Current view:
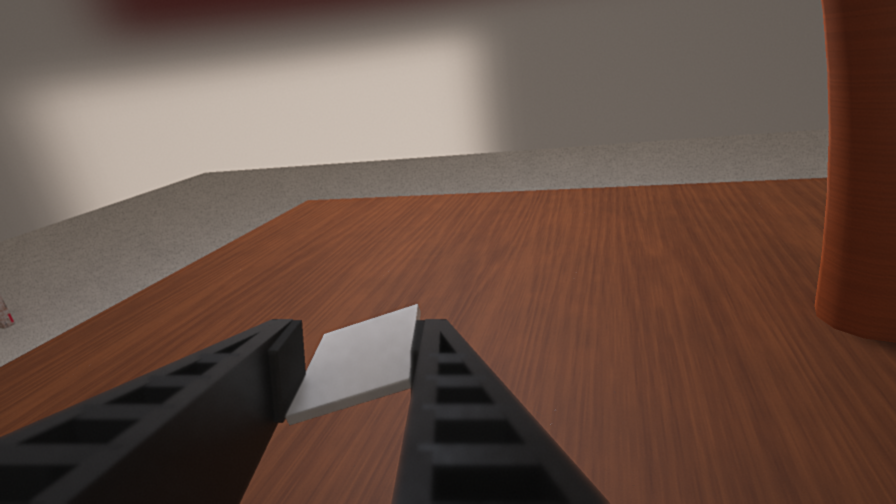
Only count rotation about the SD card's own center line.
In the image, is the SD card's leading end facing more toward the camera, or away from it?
Away

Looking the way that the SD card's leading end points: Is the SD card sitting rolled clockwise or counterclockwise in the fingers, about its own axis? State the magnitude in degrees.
Counterclockwise, 19°

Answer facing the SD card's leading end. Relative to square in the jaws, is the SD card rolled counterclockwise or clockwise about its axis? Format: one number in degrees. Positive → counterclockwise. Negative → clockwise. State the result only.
-19

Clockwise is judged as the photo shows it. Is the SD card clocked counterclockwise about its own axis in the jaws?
Yes
